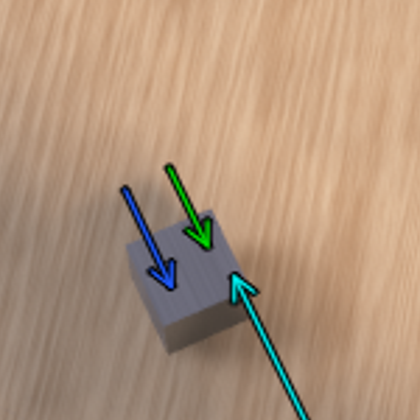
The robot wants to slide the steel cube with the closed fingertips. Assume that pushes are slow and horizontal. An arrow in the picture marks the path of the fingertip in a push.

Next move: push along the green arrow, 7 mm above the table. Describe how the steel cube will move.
It slides, and turns clockwise by about 30° (seen from above).
